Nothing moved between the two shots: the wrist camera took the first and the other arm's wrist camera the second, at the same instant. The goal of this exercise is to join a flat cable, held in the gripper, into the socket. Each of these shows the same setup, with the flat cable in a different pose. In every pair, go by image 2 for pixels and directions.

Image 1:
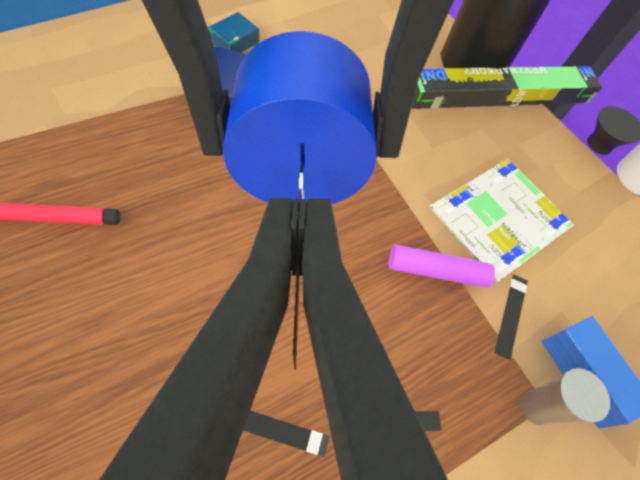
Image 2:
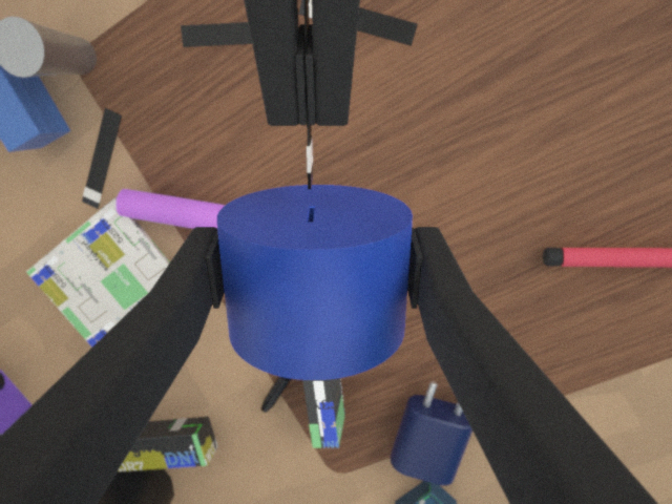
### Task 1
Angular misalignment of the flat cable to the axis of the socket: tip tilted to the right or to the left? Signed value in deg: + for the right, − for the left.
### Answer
0

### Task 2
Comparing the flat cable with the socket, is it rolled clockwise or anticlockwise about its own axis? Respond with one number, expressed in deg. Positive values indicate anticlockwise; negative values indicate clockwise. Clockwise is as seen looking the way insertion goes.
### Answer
0

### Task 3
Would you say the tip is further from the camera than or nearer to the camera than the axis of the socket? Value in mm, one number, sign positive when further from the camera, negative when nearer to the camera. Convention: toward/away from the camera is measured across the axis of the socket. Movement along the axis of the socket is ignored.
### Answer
0.0

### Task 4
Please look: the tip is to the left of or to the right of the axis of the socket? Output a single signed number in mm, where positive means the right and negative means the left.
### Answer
0.0

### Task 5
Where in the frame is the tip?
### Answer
(310,183)

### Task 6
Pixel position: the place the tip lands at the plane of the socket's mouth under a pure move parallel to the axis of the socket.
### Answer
(311,213)

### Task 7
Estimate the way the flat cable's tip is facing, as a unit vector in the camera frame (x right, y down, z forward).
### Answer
[0.00, 0.91, 0.41]

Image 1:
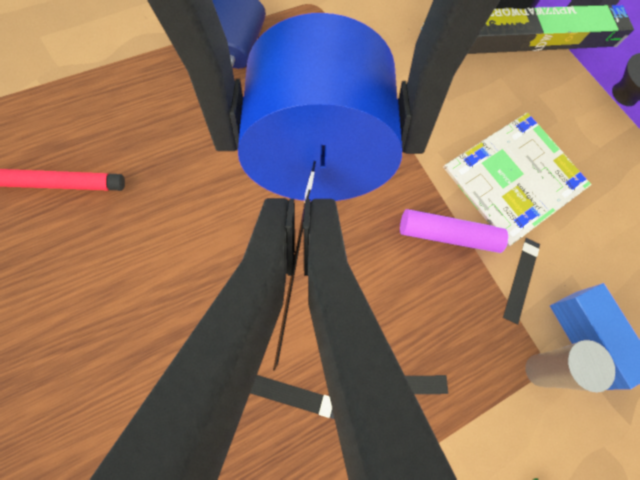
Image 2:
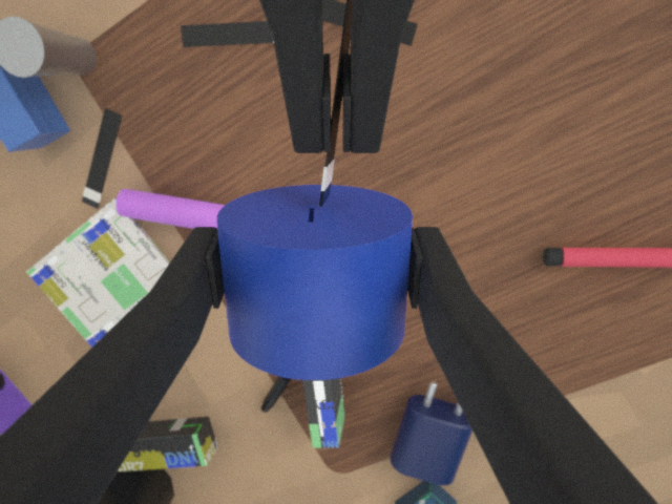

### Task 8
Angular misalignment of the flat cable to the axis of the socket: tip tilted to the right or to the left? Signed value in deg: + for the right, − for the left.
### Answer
-8

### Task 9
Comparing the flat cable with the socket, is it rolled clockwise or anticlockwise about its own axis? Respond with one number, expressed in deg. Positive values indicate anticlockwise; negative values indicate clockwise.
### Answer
-10

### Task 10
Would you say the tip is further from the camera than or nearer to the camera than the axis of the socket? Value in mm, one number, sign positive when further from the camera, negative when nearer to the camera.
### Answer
+3.8

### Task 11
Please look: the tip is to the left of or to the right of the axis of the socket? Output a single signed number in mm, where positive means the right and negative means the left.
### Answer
+3.5

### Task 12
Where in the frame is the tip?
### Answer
(324,200)

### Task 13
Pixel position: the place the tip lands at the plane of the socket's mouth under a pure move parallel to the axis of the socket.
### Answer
(324,208)

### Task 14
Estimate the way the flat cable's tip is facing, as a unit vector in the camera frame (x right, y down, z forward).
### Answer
[-0.14, 0.91, 0.40]

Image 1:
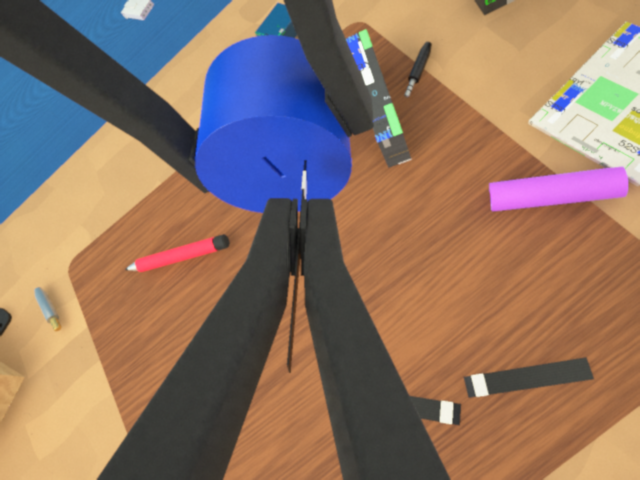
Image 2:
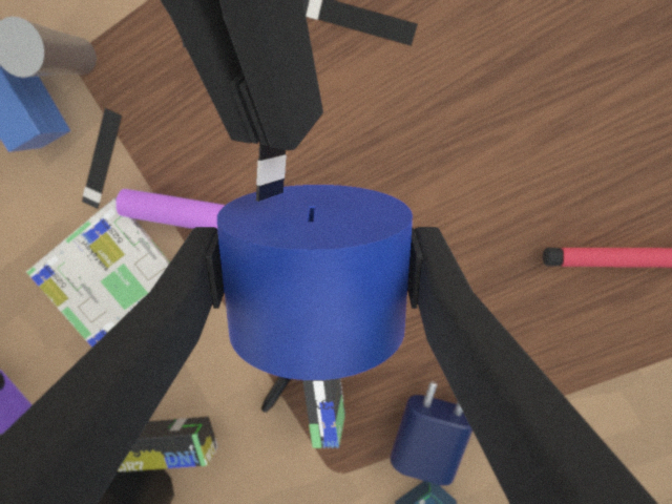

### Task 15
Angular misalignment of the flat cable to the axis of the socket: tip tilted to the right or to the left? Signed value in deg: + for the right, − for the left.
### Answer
-7

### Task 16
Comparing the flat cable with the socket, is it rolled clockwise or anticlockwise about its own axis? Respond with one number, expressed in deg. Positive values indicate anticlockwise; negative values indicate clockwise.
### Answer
-29

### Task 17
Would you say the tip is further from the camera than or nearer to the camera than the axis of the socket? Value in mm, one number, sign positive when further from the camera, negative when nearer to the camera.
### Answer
+3.0

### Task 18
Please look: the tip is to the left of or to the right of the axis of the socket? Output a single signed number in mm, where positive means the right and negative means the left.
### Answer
-10.1

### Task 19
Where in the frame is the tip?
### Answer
(270,196)

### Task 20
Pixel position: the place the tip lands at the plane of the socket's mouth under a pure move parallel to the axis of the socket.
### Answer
(270,211)

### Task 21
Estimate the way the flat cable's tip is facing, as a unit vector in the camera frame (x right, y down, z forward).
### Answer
[-0.11, 0.91, 0.40]

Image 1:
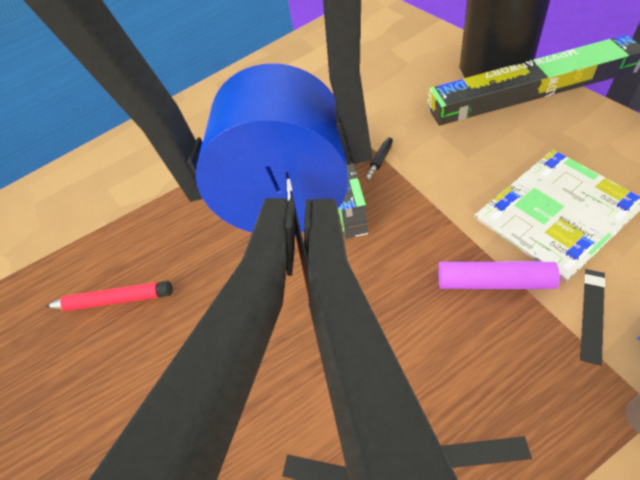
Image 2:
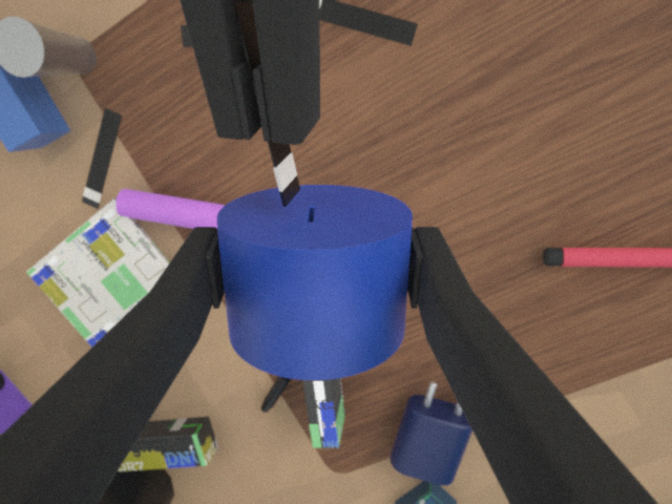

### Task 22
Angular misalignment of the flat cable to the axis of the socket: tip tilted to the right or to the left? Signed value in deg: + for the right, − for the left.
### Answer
+11

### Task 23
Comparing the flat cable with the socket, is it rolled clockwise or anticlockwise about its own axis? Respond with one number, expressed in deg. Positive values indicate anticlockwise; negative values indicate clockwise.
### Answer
-16

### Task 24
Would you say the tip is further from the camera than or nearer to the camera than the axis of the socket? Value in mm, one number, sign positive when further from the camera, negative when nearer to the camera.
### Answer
+1.0

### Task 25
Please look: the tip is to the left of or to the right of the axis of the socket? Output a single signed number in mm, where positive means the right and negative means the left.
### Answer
-4.6

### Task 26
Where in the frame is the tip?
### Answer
(292,197)

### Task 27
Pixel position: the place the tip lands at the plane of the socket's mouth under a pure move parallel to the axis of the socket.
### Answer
(292,213)

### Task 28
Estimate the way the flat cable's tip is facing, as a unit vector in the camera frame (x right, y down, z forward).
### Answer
[0.18, 0.87, 0.47]

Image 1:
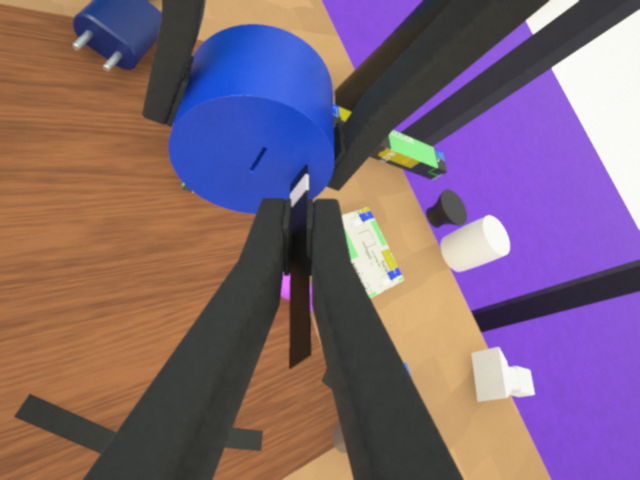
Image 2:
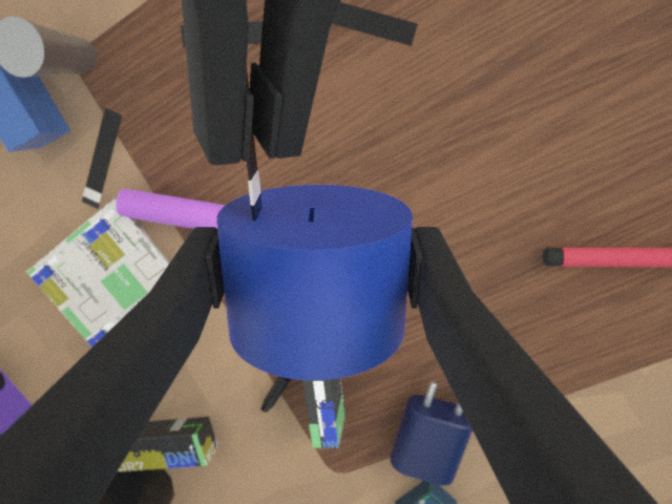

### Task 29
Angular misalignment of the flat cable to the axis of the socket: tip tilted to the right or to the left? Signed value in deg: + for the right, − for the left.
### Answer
+2

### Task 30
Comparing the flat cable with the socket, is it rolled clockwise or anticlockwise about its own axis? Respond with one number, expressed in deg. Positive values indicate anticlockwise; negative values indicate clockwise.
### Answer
0

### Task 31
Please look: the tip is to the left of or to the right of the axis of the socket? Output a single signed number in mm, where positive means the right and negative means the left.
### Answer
-13.4

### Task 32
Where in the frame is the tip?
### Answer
(257,213)

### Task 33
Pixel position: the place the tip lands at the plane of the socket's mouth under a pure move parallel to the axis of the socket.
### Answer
(257,214)

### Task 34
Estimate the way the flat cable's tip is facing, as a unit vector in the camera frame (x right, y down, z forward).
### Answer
[0.04, 0.91, 0.40]
